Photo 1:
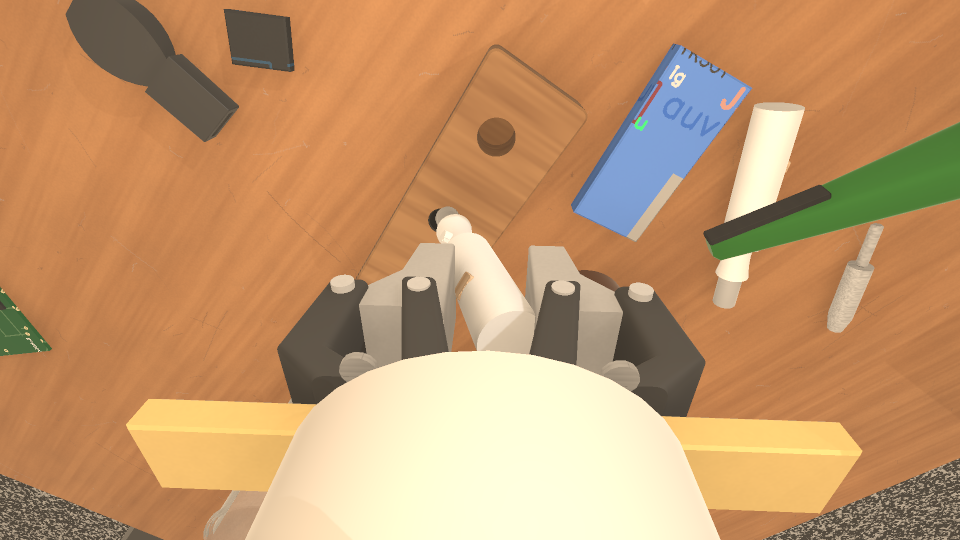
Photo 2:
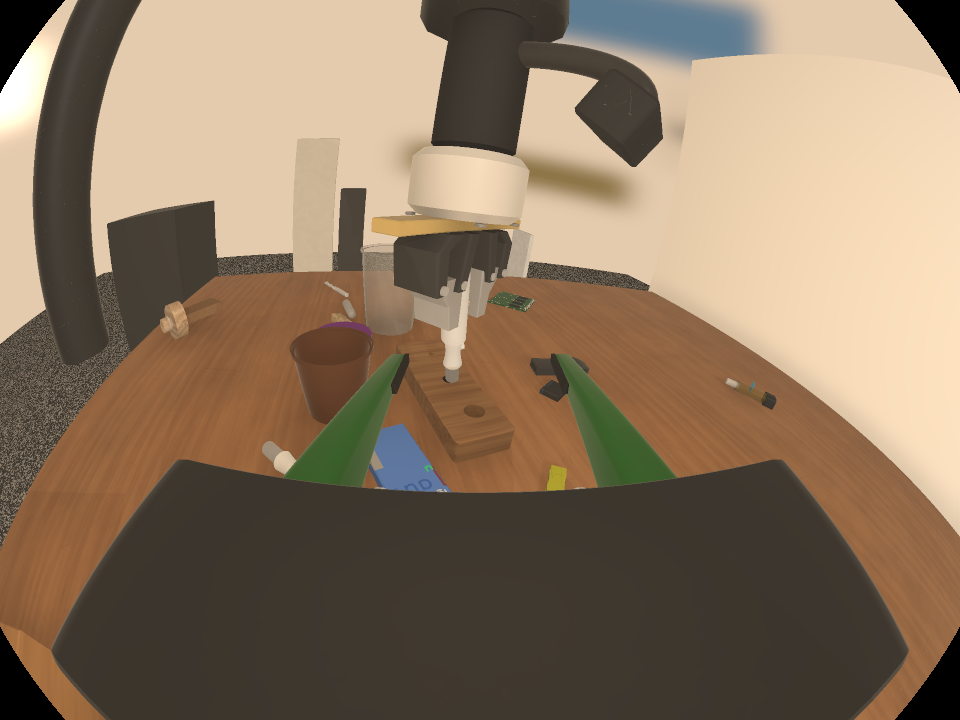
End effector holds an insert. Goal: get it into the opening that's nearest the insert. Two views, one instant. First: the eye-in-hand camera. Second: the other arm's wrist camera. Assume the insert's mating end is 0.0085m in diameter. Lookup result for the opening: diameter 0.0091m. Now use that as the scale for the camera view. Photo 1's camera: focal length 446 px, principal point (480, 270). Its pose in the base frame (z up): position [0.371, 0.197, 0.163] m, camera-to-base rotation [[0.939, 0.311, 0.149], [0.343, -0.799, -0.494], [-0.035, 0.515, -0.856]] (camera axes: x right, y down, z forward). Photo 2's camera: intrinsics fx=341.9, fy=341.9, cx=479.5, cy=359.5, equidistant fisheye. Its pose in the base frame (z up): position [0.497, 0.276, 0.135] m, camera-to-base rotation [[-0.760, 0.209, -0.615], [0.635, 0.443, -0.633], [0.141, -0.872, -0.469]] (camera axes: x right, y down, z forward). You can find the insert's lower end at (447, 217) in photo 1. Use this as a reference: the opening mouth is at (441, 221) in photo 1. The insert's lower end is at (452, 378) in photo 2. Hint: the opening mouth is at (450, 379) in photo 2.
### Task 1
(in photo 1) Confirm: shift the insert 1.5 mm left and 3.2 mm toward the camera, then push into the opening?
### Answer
No. That move goes the wrong way. Swing the insert's back end 13.4° left and 9.2° away from the camera, pivoting on its tip. Move the insert 1.5 mm left and 3.2 mm away from the camera. Then guide it straight in.
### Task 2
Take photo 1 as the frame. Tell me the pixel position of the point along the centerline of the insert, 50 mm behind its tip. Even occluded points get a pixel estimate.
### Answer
(479, 279)
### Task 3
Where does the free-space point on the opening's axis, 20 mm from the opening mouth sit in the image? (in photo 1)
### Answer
(435, 246)
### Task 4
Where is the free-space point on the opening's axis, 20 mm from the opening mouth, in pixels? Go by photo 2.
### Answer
(453, 352)
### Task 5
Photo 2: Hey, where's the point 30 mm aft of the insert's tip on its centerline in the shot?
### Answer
(453, 343)
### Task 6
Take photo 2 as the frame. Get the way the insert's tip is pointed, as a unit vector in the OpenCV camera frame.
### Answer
[-0.08, 0.71, 0.70]
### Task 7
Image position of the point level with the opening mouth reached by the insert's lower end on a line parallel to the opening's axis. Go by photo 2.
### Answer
(451, 381)
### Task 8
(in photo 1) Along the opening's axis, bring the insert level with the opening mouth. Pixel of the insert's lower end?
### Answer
(447, 214)
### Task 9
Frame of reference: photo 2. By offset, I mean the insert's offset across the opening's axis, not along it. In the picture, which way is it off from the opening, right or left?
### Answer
right
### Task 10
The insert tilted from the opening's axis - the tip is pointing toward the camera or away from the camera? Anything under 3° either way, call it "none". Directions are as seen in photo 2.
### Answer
away
